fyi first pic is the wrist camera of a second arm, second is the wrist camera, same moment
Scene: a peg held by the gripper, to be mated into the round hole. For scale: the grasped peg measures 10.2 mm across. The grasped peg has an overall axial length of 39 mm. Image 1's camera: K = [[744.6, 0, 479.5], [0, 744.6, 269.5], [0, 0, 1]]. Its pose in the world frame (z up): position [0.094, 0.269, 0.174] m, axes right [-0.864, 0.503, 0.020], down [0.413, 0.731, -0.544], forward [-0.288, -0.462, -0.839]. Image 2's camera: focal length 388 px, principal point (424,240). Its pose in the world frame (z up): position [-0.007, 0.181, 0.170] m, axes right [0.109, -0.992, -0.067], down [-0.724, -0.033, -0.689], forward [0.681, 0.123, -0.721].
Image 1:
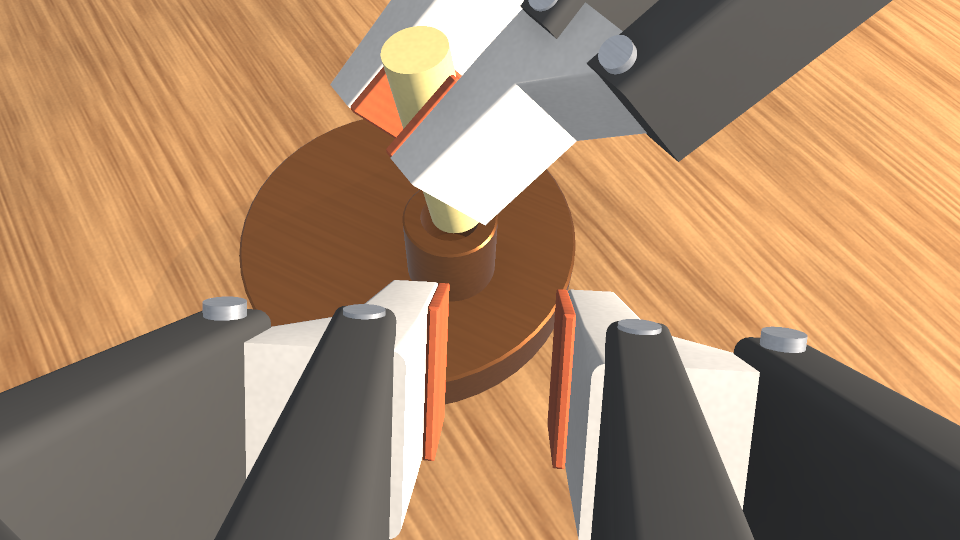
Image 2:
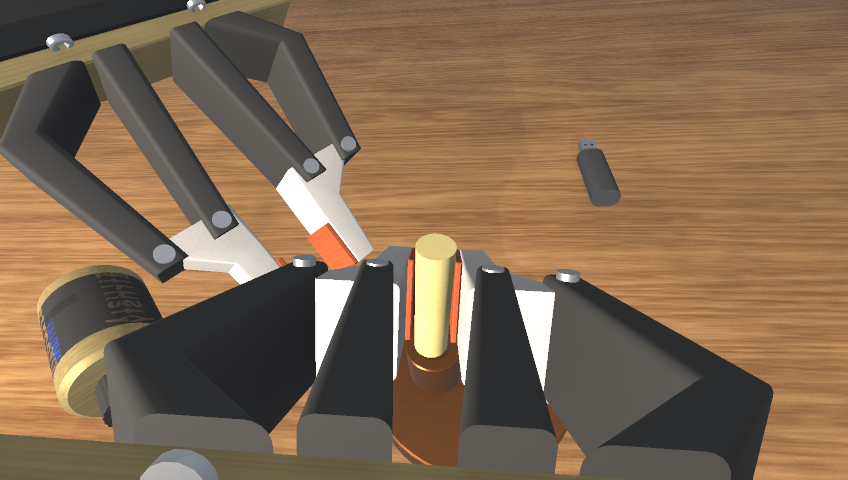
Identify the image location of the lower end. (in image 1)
(457,211)
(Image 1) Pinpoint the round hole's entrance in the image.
(450,216)
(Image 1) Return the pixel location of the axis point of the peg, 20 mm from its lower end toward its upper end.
(438,139)
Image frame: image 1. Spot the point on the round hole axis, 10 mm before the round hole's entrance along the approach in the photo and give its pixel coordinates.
(449,183)
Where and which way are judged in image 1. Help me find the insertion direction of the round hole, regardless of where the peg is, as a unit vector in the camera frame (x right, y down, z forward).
[-0.02, 0.54, 0.84]
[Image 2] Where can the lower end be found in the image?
(430,343)
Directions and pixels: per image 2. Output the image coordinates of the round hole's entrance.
(434,343)
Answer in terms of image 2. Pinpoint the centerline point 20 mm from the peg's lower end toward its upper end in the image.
(433,299)
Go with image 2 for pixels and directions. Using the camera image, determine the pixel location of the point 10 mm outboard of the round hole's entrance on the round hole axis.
(432,326)
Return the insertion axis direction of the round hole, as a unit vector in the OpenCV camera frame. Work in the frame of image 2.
[0.07, 0.69, 0.72]
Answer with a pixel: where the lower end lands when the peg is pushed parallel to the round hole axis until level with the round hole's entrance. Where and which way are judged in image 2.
(431,346)
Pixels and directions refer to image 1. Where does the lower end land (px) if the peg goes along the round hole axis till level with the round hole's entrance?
(457,217)
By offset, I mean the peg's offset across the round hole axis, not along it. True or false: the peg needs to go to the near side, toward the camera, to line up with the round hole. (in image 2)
False
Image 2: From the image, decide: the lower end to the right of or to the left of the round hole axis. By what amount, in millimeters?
Left, 1.0 mm
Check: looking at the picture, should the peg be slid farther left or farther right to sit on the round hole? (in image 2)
Farther right
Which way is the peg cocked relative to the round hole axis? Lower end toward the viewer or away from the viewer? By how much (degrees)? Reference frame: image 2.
Toward, 6.8 deg
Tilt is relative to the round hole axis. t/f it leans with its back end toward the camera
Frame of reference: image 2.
false
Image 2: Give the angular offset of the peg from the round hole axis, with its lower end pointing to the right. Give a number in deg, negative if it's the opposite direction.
-5.6
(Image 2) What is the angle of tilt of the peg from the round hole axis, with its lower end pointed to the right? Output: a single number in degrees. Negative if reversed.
-5.6
